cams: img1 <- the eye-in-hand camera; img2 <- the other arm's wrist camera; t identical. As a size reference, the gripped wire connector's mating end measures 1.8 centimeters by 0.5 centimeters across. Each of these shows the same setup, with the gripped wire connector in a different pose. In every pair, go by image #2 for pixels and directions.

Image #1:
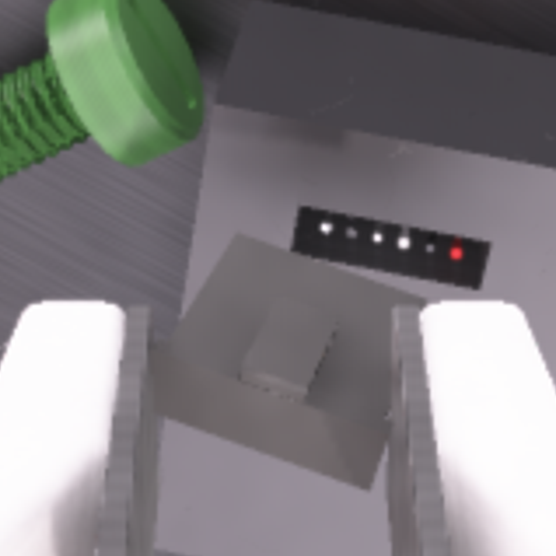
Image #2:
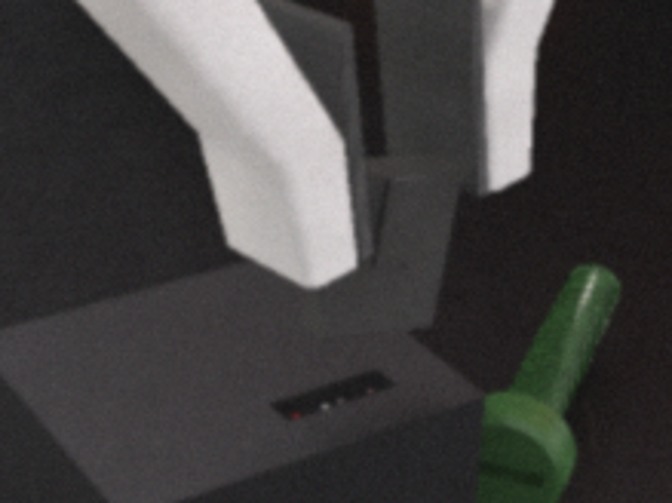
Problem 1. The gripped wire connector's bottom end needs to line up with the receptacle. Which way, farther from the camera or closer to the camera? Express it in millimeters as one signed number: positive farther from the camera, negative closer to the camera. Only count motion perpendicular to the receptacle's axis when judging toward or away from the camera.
-2.9
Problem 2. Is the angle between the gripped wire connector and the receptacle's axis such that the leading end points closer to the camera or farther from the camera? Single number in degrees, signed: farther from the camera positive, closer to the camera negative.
-2.7
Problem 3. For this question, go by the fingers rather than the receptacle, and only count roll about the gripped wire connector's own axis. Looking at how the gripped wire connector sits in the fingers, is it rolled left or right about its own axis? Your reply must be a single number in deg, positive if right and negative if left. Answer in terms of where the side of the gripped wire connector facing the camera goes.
-15.0
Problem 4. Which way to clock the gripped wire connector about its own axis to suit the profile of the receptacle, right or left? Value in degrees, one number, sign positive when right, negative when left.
5.5
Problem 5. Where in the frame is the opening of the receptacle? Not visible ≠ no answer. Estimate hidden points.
(333, 394)
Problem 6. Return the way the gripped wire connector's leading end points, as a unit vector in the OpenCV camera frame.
[-0.14, 0.81, 0.57]

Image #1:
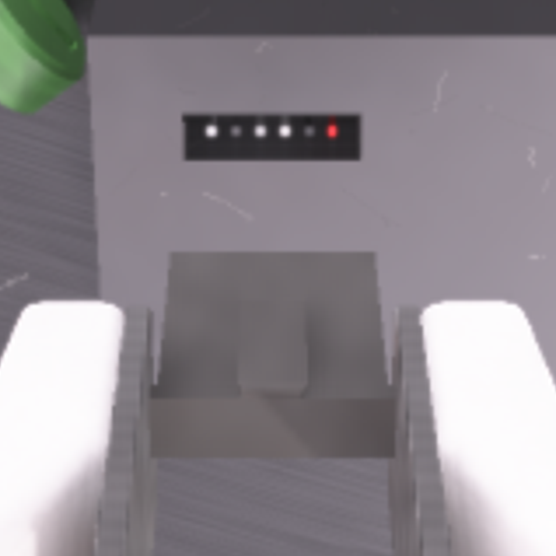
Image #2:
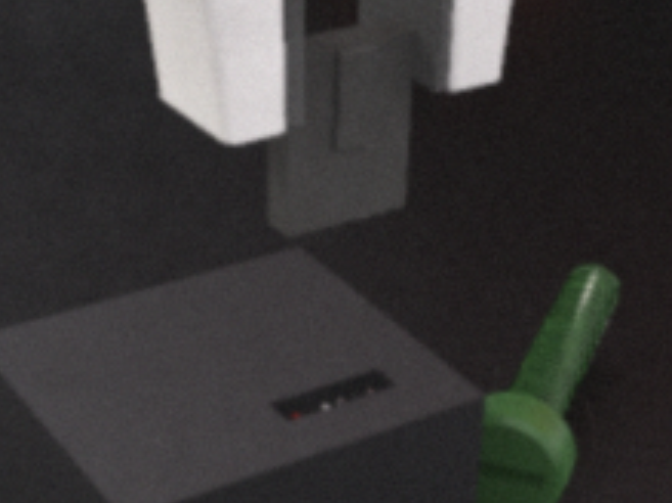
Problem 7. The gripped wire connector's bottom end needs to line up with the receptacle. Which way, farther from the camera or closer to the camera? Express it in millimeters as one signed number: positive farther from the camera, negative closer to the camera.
0.0
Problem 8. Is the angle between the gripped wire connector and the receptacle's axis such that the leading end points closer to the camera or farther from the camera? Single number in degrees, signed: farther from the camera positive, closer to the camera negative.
0.0
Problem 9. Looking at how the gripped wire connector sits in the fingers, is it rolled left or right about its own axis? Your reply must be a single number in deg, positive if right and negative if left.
0.0
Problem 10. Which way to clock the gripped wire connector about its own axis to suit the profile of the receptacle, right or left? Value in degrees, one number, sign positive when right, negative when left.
0.0
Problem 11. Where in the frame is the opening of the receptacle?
(333, 394)
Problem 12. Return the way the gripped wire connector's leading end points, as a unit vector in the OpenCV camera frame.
[-0.01, 0.79, 0.61]

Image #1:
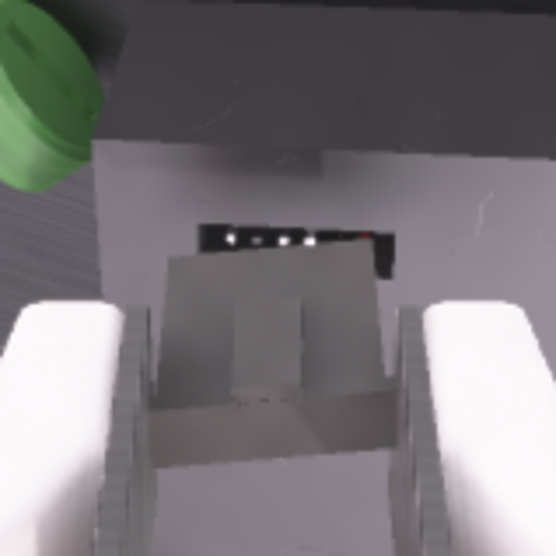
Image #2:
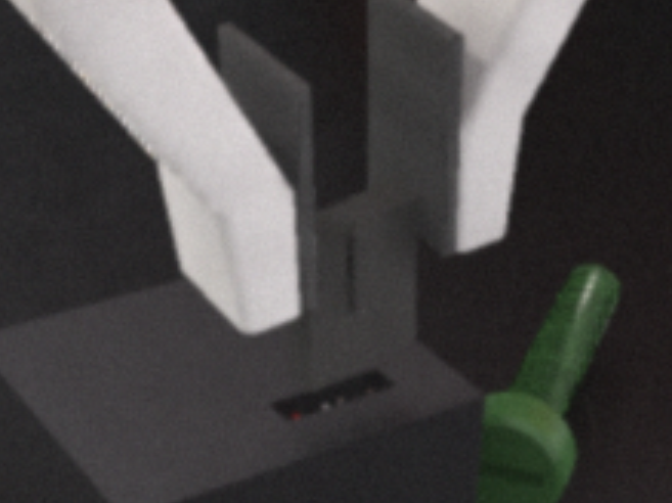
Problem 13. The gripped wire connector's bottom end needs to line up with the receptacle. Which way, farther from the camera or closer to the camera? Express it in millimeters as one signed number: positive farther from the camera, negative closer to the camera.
1.3
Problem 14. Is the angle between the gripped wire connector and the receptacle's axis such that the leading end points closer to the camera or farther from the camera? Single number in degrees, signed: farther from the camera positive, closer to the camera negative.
6.4
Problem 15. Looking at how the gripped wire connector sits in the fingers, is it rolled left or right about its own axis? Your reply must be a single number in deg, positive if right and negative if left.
6.0
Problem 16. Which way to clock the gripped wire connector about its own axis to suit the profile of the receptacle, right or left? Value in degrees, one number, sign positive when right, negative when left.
-6.0
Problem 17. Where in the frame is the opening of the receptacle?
(333, 394)
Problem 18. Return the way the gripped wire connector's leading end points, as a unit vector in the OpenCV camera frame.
[0.03, 0.72, 0.69]

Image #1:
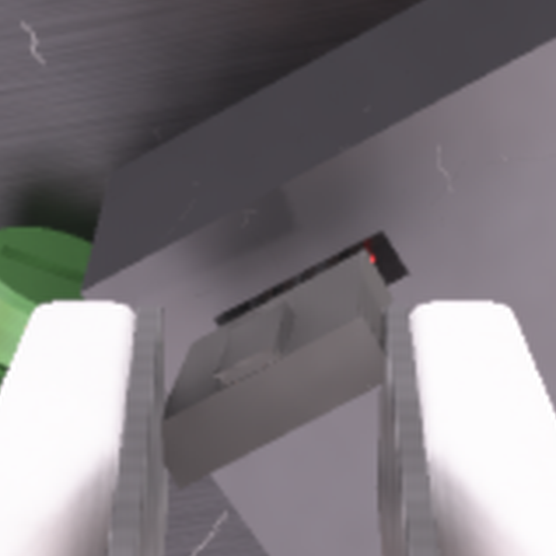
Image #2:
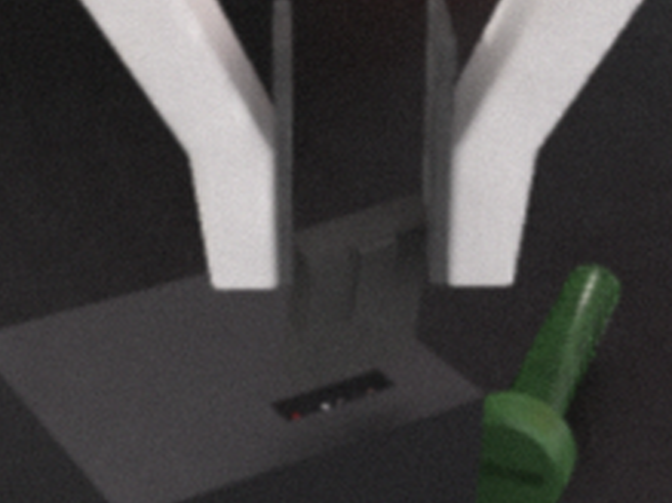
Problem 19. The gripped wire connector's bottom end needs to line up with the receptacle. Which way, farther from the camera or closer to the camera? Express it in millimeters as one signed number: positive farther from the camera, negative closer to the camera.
0.9
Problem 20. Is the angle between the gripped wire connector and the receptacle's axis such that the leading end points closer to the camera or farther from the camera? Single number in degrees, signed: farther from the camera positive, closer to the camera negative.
12.2
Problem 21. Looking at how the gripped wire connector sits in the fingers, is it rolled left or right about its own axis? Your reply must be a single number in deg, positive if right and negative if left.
30.0
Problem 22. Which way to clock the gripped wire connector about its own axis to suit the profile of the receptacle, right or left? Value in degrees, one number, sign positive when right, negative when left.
0.2
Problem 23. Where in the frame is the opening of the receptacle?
(333, 394)
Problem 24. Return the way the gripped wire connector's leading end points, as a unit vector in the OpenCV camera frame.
[-0.08, 0.64, 0.76]
